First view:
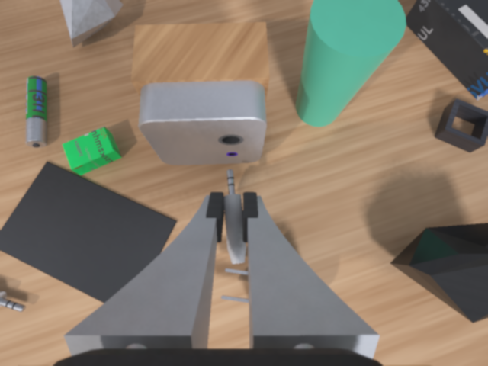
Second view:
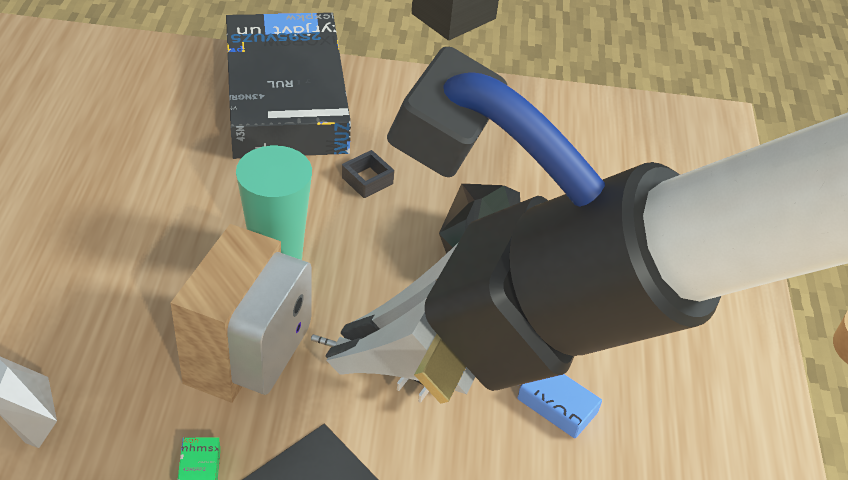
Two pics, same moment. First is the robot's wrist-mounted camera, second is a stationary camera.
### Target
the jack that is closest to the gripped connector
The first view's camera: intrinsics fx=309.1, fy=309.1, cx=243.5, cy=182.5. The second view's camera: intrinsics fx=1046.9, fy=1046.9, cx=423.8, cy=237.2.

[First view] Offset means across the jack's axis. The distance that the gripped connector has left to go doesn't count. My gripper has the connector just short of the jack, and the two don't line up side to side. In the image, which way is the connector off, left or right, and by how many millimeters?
Left, 1.4 mm
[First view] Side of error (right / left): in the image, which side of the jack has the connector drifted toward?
Left
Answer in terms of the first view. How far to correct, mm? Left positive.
-1.4 mm
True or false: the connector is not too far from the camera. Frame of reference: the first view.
False
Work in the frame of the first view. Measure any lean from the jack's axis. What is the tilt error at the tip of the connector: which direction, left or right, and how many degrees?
Left, 4°
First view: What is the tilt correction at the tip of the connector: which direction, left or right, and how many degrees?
Right, 4°
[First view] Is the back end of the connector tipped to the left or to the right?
right
